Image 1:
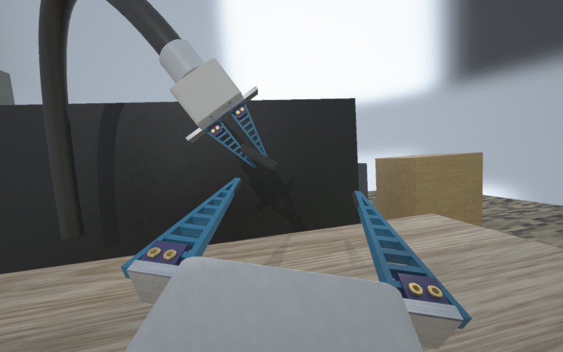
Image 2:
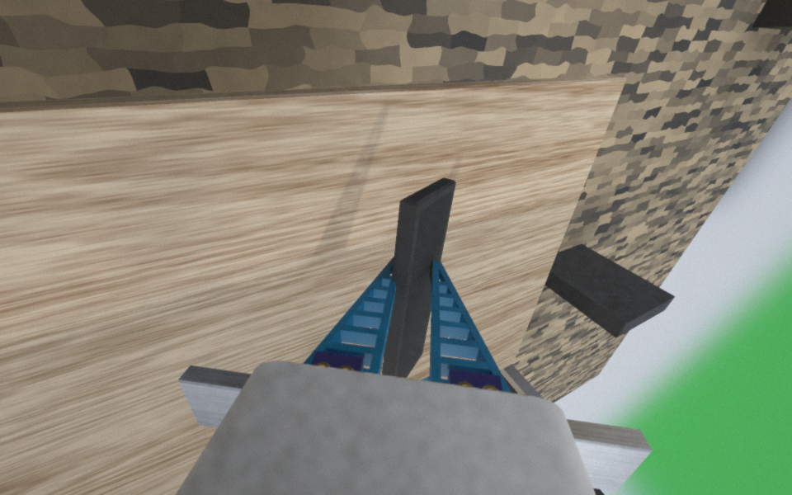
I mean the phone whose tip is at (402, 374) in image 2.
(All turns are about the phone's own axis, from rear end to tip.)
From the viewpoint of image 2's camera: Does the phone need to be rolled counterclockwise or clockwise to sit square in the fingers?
counterclockwise

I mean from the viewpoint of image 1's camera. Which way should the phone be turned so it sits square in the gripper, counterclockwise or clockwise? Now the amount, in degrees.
clockwise, 24 degrees

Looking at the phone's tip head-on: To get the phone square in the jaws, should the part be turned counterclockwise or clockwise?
clockwise
